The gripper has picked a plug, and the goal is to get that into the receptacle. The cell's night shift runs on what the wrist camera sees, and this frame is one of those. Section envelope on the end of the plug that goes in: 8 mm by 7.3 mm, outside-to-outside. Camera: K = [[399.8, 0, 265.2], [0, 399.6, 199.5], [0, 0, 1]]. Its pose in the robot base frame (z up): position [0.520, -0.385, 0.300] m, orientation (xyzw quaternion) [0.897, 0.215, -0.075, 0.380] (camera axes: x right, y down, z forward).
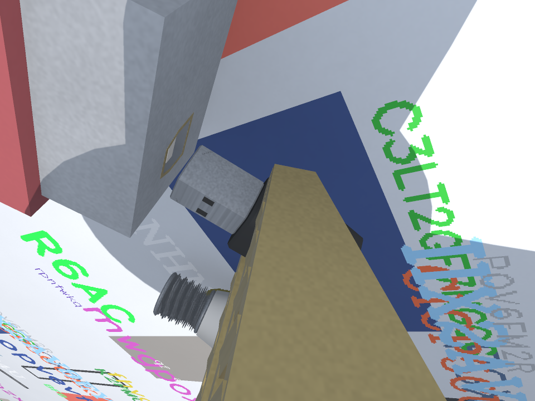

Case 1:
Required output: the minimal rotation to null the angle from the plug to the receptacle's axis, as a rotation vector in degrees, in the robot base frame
[0, 0, 7]
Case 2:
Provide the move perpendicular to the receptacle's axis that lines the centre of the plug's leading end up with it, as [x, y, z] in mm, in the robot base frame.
[0.0, -0.6, -4.8]
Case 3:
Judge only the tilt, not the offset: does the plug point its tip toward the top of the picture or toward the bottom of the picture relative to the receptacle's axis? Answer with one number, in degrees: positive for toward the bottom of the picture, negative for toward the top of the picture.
-5
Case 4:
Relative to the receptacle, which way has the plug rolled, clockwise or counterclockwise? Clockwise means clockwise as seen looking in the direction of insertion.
counterclockwise
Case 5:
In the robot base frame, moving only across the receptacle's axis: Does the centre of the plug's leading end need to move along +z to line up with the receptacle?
no
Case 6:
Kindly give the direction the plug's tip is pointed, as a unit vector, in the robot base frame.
[-0.99, 0.12, 0.00]
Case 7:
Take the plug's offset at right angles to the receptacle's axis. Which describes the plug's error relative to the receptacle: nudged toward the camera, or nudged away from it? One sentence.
It's nudged toward the camera.
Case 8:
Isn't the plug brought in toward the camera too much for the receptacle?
Yes
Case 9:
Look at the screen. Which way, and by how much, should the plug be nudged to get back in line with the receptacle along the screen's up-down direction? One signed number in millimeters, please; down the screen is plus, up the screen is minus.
-3.0 mm
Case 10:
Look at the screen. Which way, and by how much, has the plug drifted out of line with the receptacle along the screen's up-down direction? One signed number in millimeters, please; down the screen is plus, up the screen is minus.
+3.0 mm
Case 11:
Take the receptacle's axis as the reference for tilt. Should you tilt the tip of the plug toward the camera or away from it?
away
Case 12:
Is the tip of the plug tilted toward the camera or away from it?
toward
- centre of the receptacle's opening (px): (176, 148)
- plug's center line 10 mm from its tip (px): (237, 204)
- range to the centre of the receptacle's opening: 7.0 cm
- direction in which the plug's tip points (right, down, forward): [-0.85, -0.51, -0.12]
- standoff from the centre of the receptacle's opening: 3.7 mm
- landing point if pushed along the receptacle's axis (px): (163, 162)
